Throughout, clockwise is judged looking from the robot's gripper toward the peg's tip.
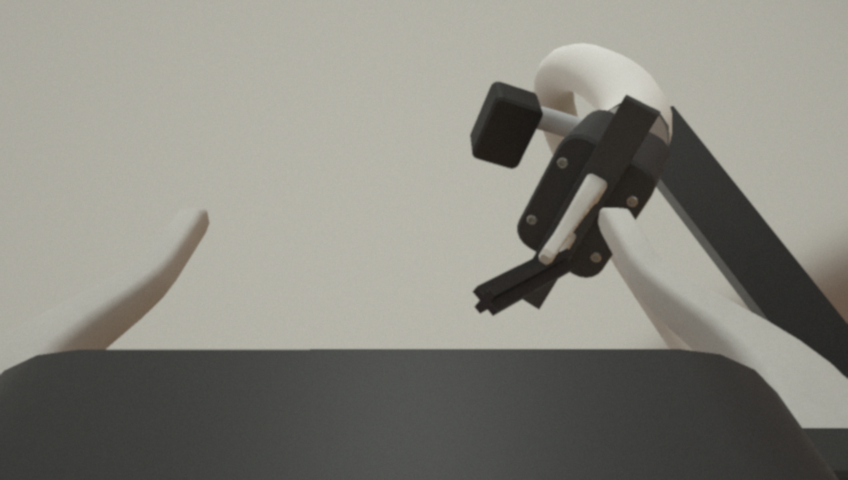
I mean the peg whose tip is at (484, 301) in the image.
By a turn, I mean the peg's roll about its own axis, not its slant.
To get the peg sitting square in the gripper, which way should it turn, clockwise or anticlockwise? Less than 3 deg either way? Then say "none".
Clockwise

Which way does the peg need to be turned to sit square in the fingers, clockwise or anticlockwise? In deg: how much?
Clockwise, 9.6 deg
